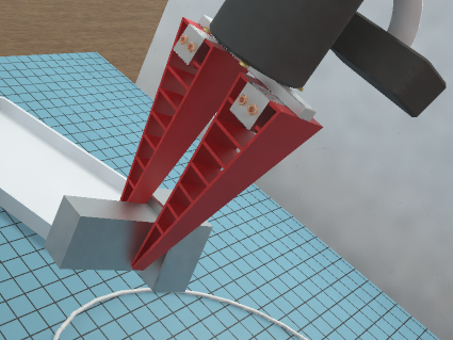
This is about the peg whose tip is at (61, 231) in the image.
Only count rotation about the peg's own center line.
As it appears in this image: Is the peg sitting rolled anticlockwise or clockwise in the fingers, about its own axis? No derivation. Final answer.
Anticlockwise
